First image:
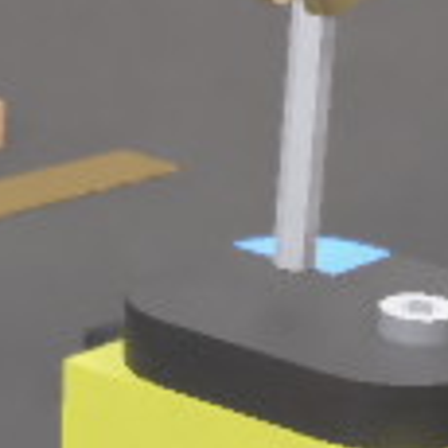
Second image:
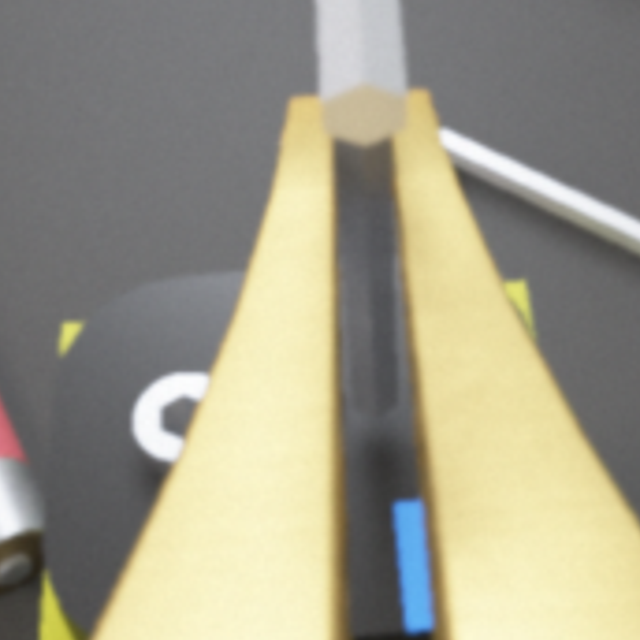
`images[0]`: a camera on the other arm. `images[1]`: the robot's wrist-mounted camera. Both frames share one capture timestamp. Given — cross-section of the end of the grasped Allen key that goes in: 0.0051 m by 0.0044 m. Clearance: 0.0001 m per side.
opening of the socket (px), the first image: (419, 307)
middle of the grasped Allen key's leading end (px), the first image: (293, 267)
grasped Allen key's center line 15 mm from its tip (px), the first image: (303, 145)
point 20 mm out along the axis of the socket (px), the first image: (432, 140)
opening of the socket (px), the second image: (183, 416)
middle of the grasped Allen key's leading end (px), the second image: (374, 396)
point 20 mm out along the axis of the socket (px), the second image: (155, 291)
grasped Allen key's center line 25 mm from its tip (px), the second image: (367, 245)
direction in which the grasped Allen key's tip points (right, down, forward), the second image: [0.01, 0.69, 0.72]
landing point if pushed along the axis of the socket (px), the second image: (375, 397)
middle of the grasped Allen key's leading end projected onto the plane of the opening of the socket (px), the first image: (293, 269)
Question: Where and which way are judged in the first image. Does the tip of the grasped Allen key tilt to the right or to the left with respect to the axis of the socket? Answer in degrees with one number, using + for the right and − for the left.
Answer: -1
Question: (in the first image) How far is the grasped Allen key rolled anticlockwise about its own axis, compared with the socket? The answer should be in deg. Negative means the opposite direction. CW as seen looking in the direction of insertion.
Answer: -2
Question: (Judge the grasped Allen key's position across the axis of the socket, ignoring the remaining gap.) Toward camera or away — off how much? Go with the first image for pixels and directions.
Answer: 10.6 mm away from the camera.
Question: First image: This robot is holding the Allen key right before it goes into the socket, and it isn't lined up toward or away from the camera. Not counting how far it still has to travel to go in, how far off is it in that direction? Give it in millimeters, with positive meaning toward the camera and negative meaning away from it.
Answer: -10.6 mm
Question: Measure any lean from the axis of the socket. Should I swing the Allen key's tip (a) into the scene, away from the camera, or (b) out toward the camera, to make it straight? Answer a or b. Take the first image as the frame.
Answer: a
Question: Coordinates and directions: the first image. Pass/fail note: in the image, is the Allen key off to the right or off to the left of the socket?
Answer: Off to the left
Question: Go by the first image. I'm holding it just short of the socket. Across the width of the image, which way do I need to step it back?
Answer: To the right.
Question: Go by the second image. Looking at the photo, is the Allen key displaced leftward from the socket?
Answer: No
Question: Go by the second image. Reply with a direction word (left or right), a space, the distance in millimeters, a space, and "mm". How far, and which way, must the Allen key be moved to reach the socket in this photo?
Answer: left 18.4 mm
